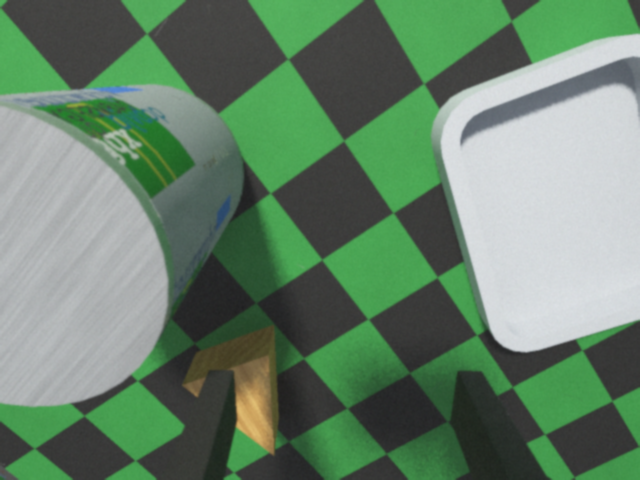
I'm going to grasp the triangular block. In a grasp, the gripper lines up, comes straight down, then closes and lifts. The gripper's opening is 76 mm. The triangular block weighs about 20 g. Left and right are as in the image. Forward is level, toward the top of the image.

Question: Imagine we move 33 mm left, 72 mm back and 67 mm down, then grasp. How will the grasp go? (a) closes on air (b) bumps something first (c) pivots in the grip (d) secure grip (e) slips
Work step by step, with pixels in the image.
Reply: Open fingertips: (204, 419) and (343, 420)
Their height above the table: 8 mm
Way in: clear.
The fingers overlap it by 19 mm from their tips.
Width at the pads: 15 mm
Once gripped, the pads press on it about 20° from head-on.
Weight: about 20 g
Center of mass: (246, 382), 28 mm horizontally from the middle of where it's gripped
The pads can hold that.
Answer: d

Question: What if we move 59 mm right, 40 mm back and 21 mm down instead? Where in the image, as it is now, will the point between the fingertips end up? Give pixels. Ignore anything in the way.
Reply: (477, 437)

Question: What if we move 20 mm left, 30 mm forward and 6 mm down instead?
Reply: (287, 312)

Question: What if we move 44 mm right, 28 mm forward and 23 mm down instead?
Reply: (460, 293)
